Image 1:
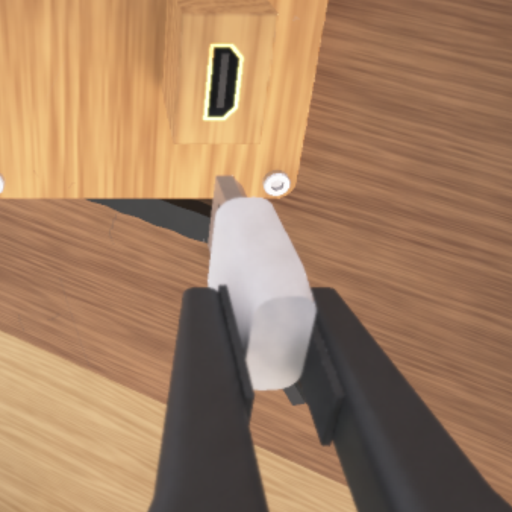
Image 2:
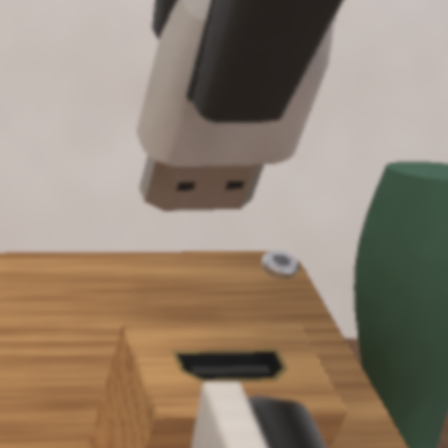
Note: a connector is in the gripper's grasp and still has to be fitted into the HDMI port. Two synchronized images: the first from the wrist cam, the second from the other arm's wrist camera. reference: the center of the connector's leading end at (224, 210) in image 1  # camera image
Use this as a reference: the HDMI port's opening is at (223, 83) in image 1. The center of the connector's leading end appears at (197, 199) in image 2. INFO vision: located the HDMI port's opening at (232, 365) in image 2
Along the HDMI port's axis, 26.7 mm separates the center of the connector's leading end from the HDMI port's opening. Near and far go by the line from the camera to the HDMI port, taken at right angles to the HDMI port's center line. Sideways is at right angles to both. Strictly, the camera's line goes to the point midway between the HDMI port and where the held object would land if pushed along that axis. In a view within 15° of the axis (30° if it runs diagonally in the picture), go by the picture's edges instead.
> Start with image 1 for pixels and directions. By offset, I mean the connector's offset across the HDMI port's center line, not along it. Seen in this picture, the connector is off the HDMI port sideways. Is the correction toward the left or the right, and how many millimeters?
Toward the right, 7 mm

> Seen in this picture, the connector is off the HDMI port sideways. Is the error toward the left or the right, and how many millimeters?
Toward the left, 7 mm

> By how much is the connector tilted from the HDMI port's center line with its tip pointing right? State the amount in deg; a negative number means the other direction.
-3

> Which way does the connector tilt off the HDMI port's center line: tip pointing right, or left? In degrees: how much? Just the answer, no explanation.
Left, 3°

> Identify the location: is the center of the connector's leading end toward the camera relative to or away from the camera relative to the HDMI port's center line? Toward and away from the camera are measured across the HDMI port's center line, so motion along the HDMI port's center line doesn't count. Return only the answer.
Away

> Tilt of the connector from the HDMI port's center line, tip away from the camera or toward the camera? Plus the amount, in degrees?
Toward, 3°

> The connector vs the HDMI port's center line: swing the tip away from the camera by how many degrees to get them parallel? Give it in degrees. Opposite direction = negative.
3

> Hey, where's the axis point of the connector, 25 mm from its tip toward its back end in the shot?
(270, 325)

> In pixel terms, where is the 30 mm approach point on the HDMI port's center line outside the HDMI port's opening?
(257, 163)

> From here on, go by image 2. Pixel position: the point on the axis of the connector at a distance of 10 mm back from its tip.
(216, 137)

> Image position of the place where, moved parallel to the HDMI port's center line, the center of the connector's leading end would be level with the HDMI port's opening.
(150, 350)

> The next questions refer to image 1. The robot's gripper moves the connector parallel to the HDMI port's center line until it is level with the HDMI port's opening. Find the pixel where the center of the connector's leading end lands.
(201, 133)

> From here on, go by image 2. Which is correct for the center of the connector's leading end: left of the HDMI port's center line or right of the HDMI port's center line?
Left

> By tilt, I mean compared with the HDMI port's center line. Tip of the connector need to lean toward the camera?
Yes
